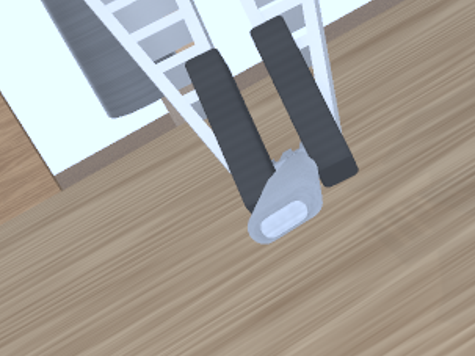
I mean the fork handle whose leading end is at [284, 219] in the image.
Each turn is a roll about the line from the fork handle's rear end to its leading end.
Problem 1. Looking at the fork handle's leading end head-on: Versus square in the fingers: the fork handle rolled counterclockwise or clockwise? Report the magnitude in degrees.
counterclockwise, 6°
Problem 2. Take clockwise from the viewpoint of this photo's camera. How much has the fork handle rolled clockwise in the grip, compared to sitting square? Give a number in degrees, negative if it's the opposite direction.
-6
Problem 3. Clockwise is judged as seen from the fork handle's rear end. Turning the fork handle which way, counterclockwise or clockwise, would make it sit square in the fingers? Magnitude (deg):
counterclockwise, 6°
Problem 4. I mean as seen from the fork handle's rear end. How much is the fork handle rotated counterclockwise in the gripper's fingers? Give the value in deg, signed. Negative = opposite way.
-6
